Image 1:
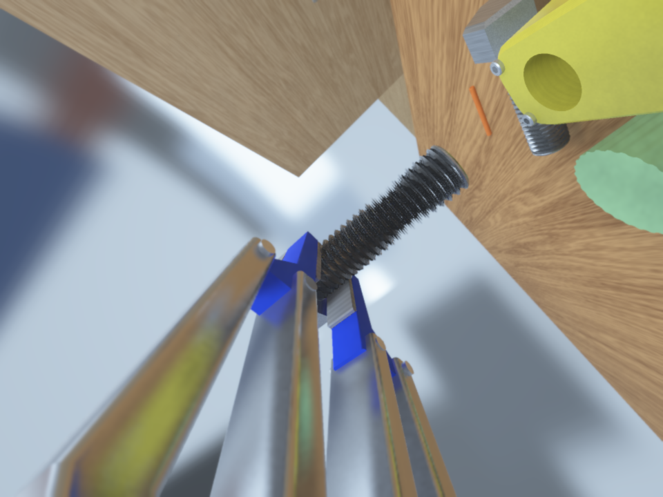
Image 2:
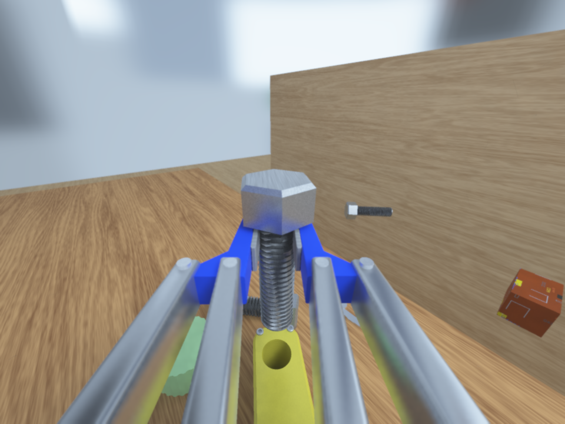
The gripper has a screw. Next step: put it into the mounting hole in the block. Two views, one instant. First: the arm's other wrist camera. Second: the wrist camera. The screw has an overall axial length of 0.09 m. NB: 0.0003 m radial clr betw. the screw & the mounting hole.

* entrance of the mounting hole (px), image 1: (550, 84)
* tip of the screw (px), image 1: (451, 165)
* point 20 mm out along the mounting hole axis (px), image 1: (492, 131)
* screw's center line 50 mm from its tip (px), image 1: (345, 252)
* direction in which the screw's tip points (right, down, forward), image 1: [0.73, -0.62, -0.28]
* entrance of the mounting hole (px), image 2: (276, 353)
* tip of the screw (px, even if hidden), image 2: (276, 317)
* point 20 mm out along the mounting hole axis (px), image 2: (276, 334)
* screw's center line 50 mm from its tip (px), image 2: (276, 251)
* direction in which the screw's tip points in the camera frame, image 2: [-0.01, 0.90, 0.44]
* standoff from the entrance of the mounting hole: 36 mm
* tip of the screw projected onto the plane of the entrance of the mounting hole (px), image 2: (276, 353)
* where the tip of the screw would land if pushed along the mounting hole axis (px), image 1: (550, 84)
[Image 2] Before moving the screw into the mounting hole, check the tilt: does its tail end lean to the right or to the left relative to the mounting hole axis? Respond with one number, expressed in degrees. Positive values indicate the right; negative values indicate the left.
-0.1
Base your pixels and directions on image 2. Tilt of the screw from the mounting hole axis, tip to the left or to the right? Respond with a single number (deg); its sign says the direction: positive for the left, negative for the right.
-0.1
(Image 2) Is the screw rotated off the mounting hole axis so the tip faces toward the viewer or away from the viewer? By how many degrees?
toward, 0.1°
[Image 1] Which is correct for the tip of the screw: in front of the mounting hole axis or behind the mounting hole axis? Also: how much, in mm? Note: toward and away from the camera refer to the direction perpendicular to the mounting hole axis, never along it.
0 mm
